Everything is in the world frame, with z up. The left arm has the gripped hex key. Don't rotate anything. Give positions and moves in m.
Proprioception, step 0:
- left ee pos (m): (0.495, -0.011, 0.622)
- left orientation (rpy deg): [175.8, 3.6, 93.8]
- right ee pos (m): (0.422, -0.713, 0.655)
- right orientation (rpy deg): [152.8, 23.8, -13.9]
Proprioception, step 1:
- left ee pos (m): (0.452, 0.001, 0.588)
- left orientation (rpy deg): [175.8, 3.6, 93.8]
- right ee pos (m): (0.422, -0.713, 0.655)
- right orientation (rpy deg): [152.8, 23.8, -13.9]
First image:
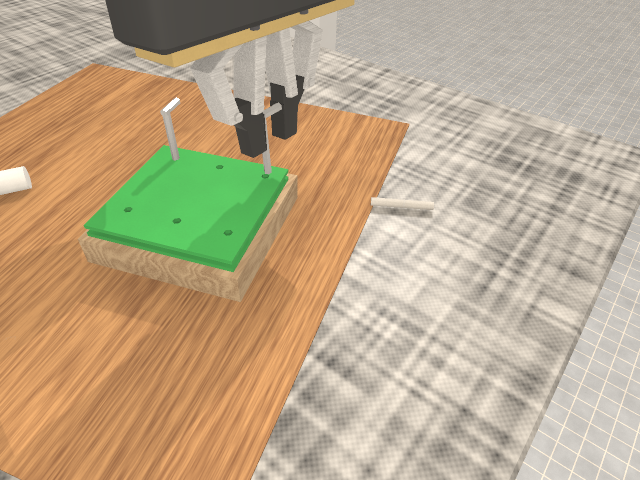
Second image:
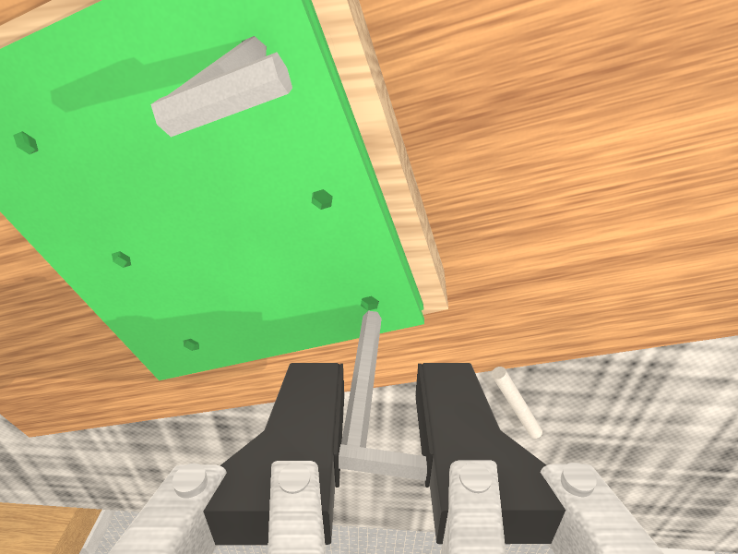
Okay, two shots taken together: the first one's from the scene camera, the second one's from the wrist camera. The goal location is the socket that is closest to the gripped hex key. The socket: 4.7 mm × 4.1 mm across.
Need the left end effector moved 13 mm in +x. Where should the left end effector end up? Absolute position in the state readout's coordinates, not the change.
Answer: (0.465, 0.001, 0.588)
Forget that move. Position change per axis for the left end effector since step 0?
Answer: (-0.043, 0.012, -0.034)
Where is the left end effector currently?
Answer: (0.452, 0.001, 0.588)
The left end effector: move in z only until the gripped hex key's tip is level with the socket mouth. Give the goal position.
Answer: (0.452, 0.001, 0.585)
